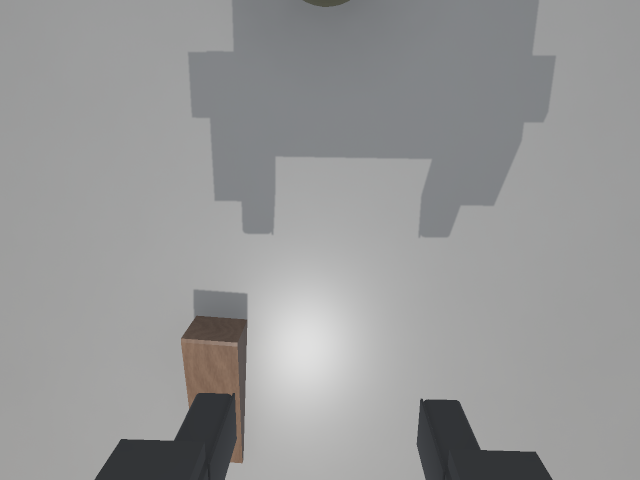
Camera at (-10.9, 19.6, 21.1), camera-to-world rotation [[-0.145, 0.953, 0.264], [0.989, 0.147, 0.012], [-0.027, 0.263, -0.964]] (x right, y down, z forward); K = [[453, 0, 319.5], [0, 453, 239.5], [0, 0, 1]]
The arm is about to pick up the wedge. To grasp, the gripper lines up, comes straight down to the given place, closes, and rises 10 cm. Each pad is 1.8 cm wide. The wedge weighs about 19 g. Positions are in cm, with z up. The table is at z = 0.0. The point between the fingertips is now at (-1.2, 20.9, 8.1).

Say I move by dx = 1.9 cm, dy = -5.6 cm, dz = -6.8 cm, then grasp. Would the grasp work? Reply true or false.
true

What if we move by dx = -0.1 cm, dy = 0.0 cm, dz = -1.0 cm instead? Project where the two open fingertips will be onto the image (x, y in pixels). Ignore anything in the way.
(242, 396) and (413, 401)

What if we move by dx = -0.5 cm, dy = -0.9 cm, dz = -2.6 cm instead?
(229, 357) and (386, 361)
